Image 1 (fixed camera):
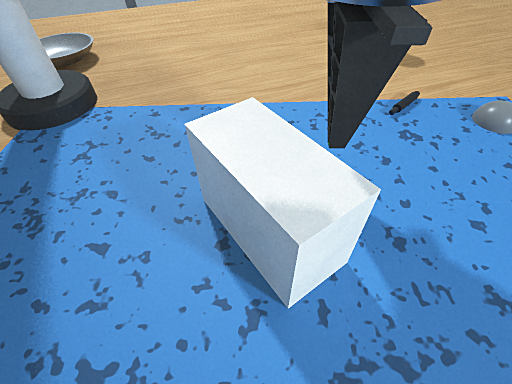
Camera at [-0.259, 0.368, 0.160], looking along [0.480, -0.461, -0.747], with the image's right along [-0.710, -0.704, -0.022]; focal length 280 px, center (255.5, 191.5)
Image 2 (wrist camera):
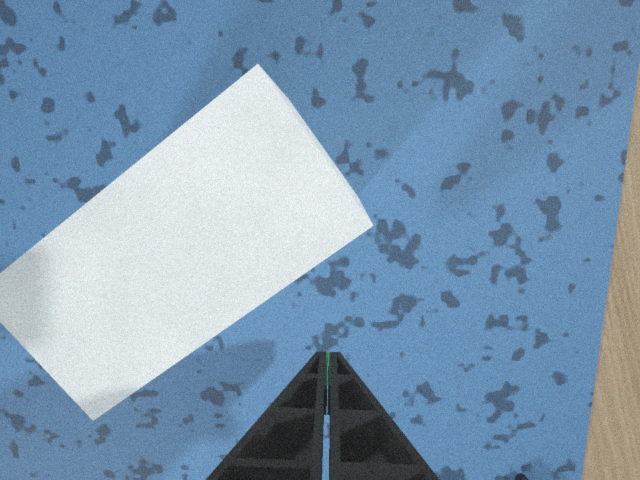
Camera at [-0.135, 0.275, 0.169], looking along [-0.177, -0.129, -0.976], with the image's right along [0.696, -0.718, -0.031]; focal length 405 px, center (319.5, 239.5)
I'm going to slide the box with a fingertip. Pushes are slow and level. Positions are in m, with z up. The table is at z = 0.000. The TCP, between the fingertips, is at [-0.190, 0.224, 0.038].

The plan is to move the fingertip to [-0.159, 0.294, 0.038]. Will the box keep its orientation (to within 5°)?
No
